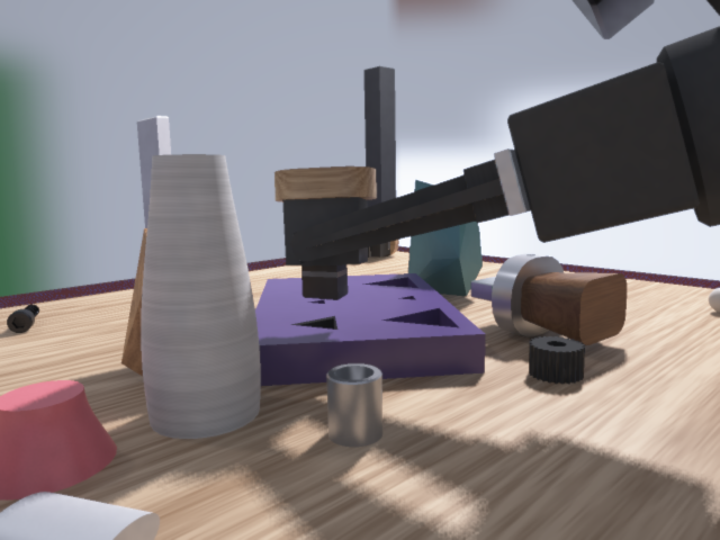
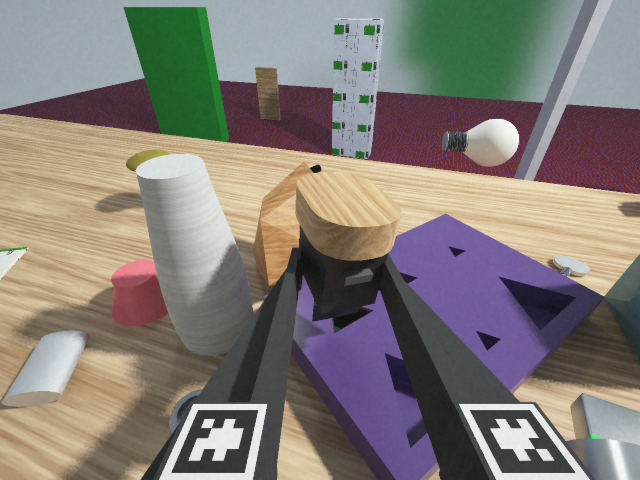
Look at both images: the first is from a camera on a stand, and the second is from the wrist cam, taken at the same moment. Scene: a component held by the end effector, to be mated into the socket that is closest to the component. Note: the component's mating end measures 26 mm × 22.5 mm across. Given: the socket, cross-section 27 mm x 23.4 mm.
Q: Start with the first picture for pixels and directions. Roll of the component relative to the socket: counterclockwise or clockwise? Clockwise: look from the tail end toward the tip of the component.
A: Clockwise
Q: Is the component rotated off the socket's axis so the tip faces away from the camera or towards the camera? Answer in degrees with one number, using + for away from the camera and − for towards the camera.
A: -6
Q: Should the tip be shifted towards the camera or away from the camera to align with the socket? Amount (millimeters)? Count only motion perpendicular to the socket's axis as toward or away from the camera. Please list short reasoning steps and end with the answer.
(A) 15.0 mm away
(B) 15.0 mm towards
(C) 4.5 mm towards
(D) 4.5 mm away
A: The first picture: tip at (329, 297), socket at (320, 323)
The second picture: tip at (330, 307), socket at (345, 312)
Let g be the gap along the axis, d the offset away from the first picture's camera, and s the offset to the right in the first picture
s ≈ 5.2 mm
In the first picture it looks 13.4 mm out along the axis: 0.96 g + 0.26 d = 13.4
In the second picture it looks -8.2 mm across the axis (right is positive): 0.77 d + 0.64 s = -8.2
Solving: g = 18.0 mm, d = -15.0 mm
So: A
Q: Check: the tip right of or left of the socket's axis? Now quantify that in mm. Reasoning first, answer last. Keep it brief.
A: Tip at (329, 297), socket at (320, 323)
Gap along the axis ≈ 18.0 mm
Pushed straight in, it lands at (330, 330)
Its miss has a component of 9.4 px right
Scale that way ≈ 1.82 px/mm
Offset = 9.4 / 1.82 = 5.2 mm
So: Right, 5.2 mm
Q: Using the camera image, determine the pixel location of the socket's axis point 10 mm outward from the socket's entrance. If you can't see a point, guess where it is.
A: (320, 305)
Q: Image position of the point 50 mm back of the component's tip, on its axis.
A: (326, 203)
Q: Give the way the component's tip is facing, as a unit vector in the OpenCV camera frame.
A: [0.03, 1.00, 0.05]
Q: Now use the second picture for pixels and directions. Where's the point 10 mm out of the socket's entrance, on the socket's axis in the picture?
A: (346, 300)
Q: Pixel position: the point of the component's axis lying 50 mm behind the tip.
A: (341, 229)
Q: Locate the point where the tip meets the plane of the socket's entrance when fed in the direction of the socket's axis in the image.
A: (330, 328)
